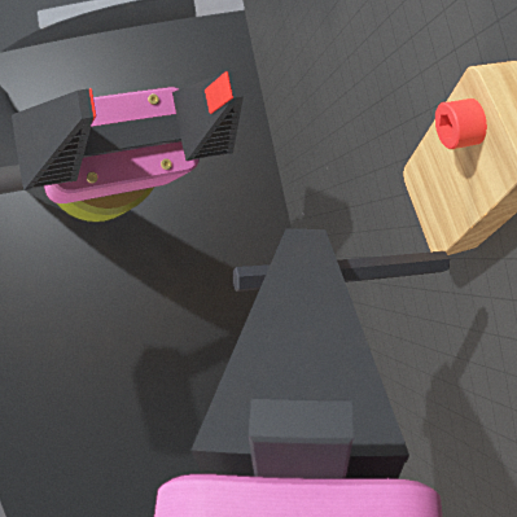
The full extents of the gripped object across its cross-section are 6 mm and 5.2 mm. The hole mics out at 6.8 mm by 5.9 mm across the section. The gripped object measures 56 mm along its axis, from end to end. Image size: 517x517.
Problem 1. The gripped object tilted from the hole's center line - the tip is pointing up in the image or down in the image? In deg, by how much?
down, 9.1°
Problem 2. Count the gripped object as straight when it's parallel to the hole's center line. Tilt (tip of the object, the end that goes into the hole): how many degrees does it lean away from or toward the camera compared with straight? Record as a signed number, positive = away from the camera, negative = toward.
6.1°
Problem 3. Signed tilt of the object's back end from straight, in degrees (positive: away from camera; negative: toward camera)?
-6.1°
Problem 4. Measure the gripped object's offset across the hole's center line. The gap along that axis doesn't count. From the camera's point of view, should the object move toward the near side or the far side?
Toward the near side.
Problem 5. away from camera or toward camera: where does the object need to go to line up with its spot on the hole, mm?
toward camera, 16.4 mm
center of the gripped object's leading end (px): (445, 261)
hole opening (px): (445, 126)
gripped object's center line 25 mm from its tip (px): (359, 269)
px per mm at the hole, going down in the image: 4.1
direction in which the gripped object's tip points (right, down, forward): [0.94, -0.02, 0.35]
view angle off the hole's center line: 61.6°
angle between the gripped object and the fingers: 73.5°
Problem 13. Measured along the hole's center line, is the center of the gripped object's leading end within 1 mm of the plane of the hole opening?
yes
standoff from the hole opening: 0.6 mm
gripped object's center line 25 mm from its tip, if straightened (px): (358, 285)
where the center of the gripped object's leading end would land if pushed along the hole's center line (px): (447, 260)
